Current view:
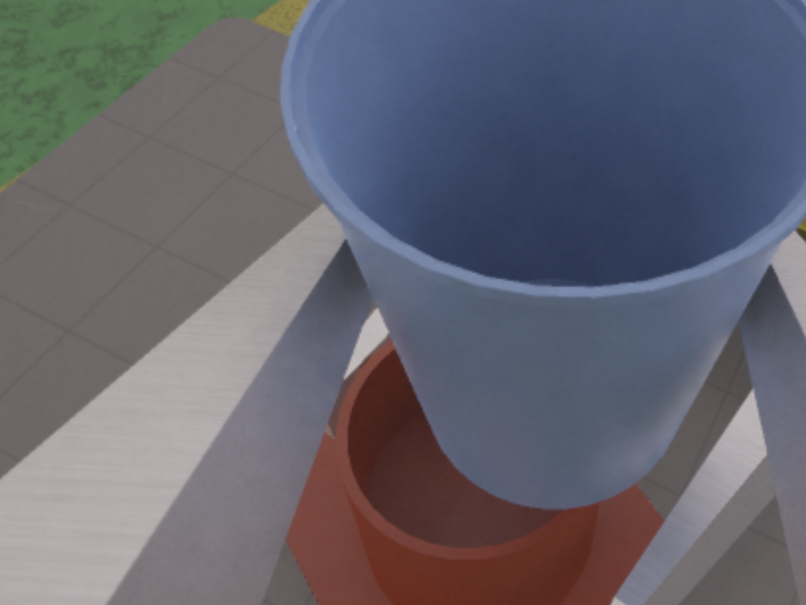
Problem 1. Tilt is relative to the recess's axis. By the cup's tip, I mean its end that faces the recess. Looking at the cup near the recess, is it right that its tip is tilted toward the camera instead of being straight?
No
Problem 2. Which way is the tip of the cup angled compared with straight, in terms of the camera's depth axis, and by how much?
Away from the camera, 2°
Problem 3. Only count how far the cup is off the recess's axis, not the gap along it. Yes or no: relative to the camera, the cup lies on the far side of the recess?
No
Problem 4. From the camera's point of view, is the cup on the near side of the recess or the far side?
The near side.
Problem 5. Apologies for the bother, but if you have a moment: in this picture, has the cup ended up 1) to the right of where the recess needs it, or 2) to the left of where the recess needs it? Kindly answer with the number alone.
1
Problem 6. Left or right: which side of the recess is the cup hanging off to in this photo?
right
